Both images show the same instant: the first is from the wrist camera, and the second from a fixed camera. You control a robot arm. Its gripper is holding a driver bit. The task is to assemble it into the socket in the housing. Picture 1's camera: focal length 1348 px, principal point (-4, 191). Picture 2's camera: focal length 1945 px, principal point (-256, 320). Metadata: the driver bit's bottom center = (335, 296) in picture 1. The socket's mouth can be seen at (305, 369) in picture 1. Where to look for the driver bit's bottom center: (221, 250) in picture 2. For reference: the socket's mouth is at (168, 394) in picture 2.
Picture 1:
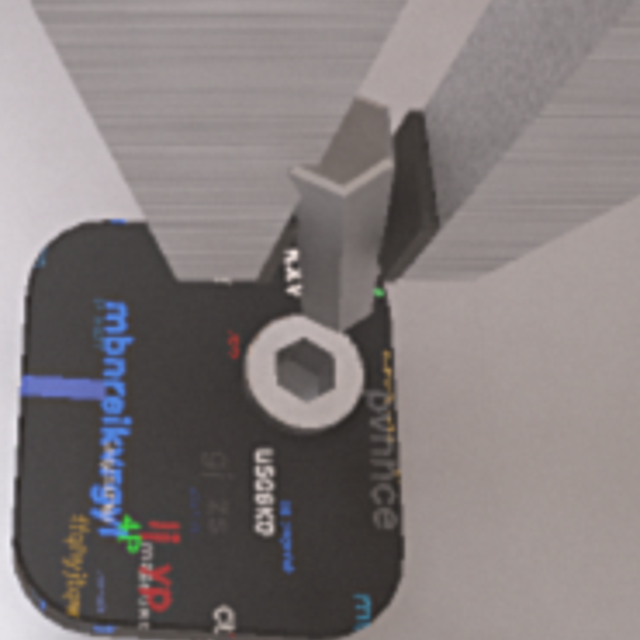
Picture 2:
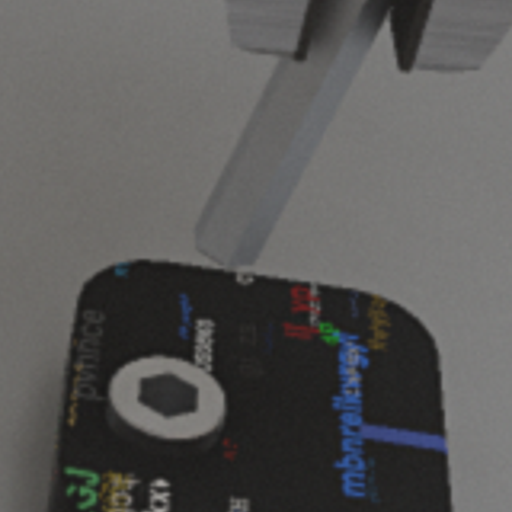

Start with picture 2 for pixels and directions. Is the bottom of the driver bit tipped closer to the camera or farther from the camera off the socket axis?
Closer
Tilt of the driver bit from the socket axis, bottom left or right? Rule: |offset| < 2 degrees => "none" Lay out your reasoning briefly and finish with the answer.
Bottom at (221, 250)
30 mm back along its center line: (329, 44)
If it were straight, that would be at (271, 48)
The difference has a component of 55.3 px right
At about 9.03 px/mm, that's 55.3 / 9.03 = 6.1 mm
Its top leans asin(6.1 / 30) = 12° that way, so its bottom points left
So: Left
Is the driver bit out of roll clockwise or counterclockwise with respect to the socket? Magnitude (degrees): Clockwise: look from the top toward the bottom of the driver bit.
Counterclockwise, 4 degrees
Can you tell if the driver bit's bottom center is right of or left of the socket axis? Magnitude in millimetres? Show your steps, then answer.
Bottom at (221, 250), socket at (168, 394)
Gap along the axis ≈ 26.6 mm
Pushed straight in, it lands at (184, 402)
Its miss has a component of 17.1 px right
Scale that way ≈ 7.69 px/mm
Offset = 17.1 / 7.69 = 2.2 mm
So: Right, 2.2 mm
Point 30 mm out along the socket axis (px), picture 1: (361, 295)
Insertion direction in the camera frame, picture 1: [0.00, 0.40, 0.92]
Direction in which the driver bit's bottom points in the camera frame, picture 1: [0.23, 0.27, 0.94]
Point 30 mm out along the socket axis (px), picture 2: (209, 221)
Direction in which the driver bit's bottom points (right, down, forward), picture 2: [-0.27, 0.77, 0.58]
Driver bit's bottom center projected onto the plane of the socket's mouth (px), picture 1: (289, 362)
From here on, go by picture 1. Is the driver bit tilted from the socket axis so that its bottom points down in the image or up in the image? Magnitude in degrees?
Up, 7 degrees
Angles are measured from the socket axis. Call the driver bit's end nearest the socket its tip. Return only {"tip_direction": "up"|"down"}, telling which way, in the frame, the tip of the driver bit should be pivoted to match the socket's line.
{"tip_direction": "down"}
